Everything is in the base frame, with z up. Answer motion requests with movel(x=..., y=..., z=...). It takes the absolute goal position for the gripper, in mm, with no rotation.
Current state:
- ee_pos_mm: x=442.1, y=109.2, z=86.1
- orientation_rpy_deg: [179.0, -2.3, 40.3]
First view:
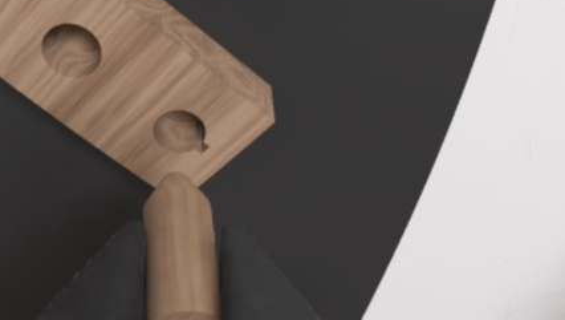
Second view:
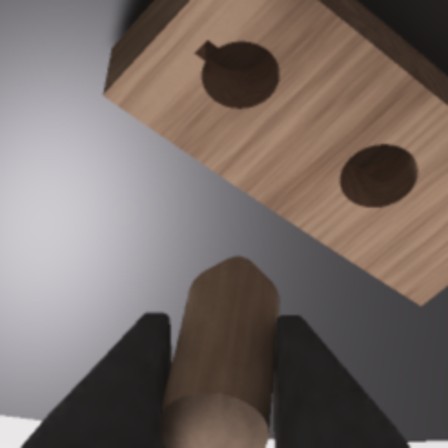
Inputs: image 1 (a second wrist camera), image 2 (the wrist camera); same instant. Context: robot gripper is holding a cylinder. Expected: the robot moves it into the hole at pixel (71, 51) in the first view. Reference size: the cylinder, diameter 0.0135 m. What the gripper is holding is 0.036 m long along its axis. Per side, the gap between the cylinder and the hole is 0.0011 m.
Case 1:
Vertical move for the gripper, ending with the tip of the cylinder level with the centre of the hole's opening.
movel(x=442.1, y=109.2, z=50.0)
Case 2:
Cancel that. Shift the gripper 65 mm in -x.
movel(x=377.1, y=109.2, z=86.1)
